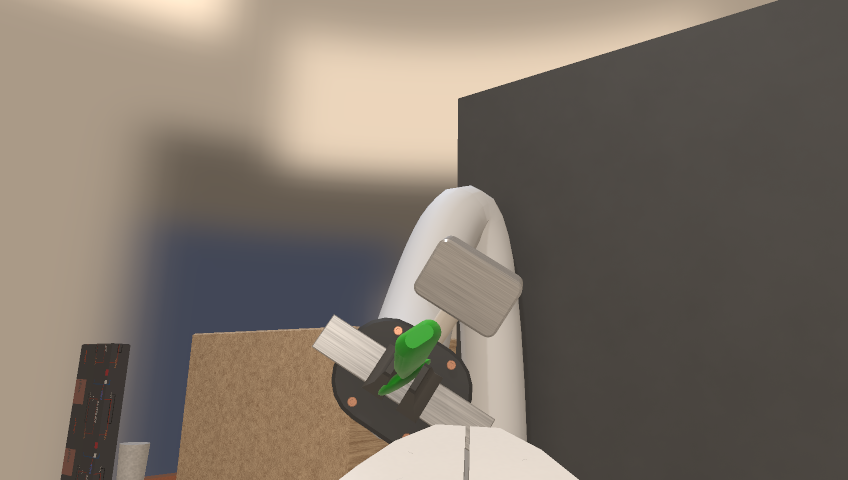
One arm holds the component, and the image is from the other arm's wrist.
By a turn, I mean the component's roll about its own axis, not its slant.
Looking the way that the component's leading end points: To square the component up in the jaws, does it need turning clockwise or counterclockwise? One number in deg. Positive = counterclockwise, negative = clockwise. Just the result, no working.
-24.6
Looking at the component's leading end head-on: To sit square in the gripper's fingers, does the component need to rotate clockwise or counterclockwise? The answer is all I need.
counterclockwise
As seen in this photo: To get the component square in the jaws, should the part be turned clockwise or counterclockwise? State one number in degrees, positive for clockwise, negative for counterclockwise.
-24.6
